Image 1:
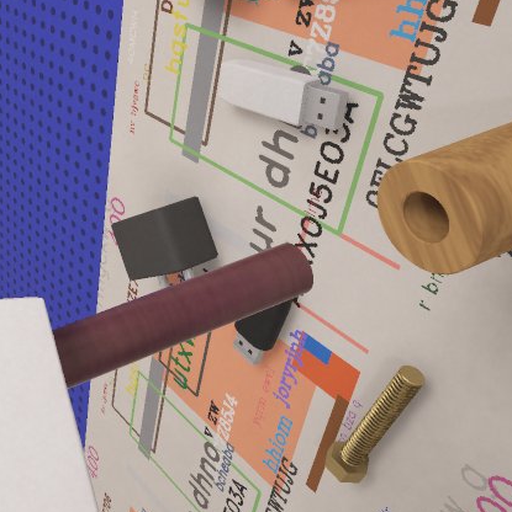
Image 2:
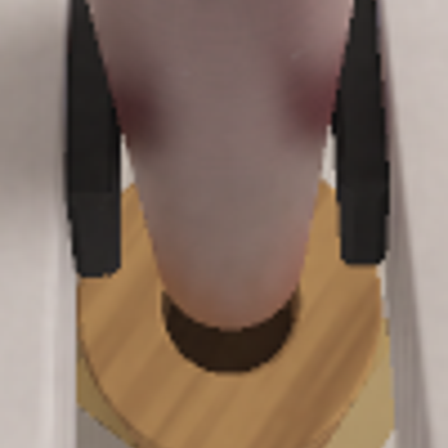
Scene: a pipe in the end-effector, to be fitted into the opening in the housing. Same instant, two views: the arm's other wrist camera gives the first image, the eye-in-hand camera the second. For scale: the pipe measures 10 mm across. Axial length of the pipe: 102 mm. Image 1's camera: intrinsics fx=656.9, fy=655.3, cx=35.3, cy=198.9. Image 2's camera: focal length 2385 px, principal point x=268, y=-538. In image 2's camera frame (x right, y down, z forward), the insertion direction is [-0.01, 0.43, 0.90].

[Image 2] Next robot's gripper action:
It's lined up and straight, so guide it straight in.
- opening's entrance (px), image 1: x=423, y=218
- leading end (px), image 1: x=294, y=267
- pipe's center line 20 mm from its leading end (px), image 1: x=203, y=303
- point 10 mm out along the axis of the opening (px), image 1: x=384, y=233
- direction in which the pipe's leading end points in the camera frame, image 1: [0.92, -0.30, 0.25]
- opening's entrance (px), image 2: x=229, y=301
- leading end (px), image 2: x=230, y=249
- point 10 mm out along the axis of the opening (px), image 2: x=228, y=287
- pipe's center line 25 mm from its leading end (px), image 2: x=228, y=193
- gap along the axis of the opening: 31.6 mm
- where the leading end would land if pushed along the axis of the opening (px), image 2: x=232, y=301
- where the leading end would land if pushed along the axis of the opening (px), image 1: x=424, y=217
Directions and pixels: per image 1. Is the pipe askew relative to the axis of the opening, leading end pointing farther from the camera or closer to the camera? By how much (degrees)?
0°
